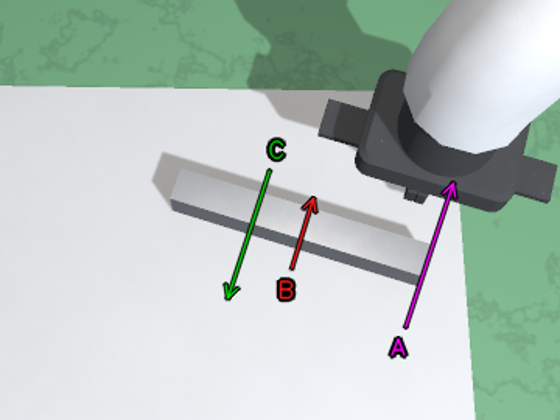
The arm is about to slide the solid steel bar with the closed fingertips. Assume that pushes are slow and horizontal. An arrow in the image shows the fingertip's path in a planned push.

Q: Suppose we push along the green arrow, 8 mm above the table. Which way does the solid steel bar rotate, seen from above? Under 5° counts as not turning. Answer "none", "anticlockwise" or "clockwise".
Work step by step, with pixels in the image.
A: The push goes from (269, 170) to (227, 298).
In the image, it goes mostly down.
The center of mass is at (298, 227).
The push's line passes left of the center of mass.
Pushing down, left of the center of mass, turns it counterclockwise.
Answer: anticlockwise
